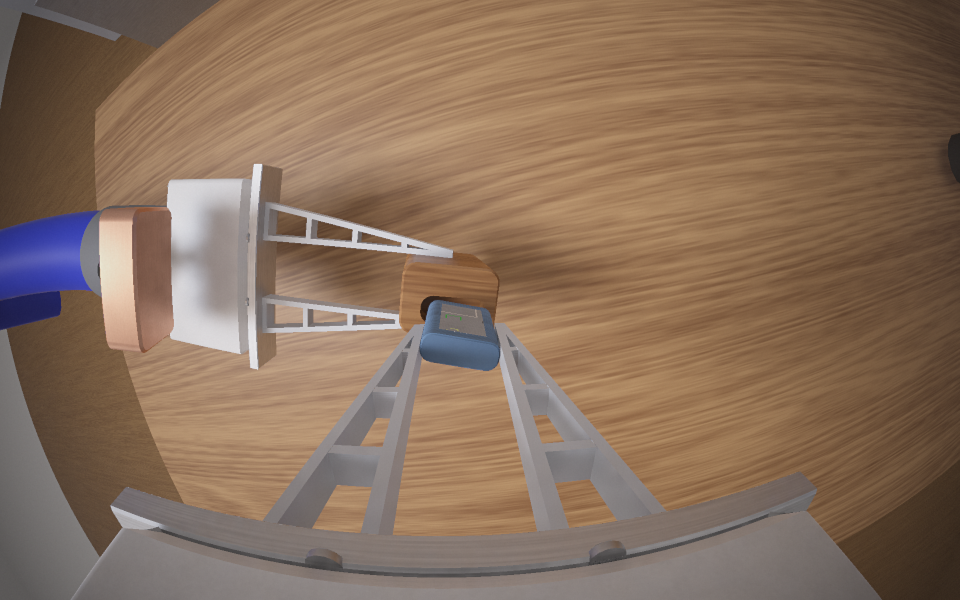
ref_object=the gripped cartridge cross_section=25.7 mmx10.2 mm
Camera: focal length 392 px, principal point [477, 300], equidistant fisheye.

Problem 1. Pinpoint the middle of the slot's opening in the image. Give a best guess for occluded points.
[452, 311]

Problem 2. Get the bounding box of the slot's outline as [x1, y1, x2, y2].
[420, 295, 485, 327]

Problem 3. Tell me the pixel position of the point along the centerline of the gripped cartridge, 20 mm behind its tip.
[459, 332]

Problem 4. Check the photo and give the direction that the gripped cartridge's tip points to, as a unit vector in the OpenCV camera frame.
[-0.05, -0.27, 0.96]

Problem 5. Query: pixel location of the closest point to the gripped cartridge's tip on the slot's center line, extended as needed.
[454, 316]

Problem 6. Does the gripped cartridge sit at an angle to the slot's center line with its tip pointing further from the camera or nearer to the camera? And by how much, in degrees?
0 degrees

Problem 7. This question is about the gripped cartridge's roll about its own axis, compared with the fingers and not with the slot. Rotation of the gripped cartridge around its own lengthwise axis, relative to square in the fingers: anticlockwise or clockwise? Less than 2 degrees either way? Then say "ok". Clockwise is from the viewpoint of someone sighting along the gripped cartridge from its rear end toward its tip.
Clockwise

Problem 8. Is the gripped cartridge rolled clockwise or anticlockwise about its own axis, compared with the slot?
Clockwise

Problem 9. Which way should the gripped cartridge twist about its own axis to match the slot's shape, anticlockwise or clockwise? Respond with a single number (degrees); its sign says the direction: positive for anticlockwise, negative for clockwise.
4
